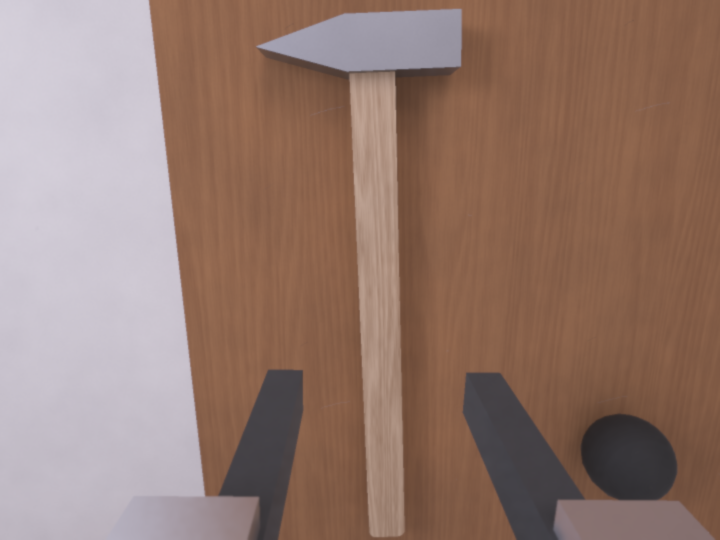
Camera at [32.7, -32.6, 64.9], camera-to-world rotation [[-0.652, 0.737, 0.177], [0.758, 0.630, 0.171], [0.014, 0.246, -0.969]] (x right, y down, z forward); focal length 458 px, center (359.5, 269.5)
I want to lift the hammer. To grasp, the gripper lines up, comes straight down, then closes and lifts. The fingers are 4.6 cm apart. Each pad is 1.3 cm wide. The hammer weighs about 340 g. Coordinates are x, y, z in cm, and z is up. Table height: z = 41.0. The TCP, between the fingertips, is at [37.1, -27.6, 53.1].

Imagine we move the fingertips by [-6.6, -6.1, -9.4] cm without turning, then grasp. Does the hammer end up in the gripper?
No.

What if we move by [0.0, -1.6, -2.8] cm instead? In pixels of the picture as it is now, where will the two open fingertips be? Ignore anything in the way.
[275, 320] and [410, 322]

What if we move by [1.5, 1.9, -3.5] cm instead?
[329, 400] and [452, 401]

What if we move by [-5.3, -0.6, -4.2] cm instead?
[397, 216] and [527, 219]

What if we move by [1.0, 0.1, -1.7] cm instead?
[292, 387] and [433, 389]

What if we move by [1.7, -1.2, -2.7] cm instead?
[252, 364] and [385, 365]

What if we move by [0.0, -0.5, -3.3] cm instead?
[303, 334] and [432, 336]

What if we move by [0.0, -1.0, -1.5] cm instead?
[282, 345] and [428, 347]

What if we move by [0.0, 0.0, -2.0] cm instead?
[309, 358] and [449, 360]
